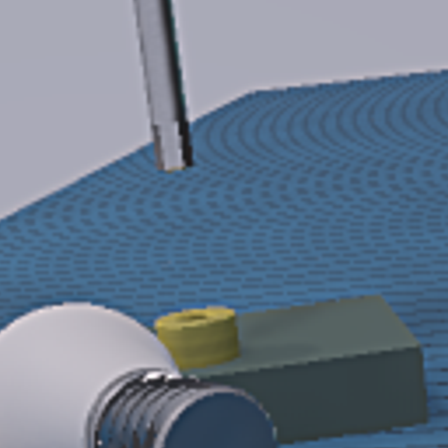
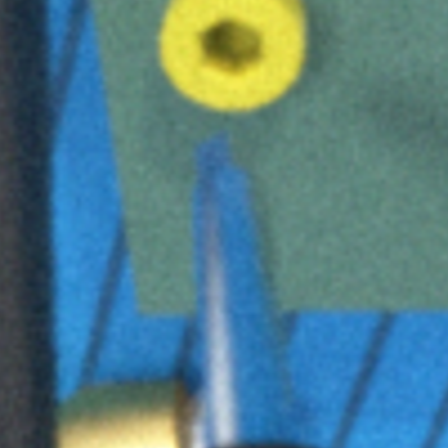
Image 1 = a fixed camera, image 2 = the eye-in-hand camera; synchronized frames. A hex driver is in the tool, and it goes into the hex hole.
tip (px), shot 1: [175, 170]
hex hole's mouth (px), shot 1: [195, 316]
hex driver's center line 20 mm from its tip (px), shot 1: [163, 75]
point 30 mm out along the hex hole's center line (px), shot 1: [177, 179]
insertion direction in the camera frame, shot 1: [0.14, 0.94, 0.31]
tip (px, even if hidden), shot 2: [226, 160]
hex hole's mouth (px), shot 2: [231, 50]
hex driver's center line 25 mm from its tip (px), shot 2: [236, 268]
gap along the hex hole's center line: 31.7 mm
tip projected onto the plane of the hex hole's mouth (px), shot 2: [244, 50]
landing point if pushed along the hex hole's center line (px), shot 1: [194, 315]
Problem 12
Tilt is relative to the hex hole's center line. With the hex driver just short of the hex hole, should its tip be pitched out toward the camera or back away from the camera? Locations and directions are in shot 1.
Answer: Back away from the camera
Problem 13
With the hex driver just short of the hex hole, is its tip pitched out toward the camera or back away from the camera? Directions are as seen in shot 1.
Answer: Out toward the camera
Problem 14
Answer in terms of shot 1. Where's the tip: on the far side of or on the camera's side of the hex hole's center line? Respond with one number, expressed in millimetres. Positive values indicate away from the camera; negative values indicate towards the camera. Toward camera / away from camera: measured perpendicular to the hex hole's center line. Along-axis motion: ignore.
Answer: 1.7
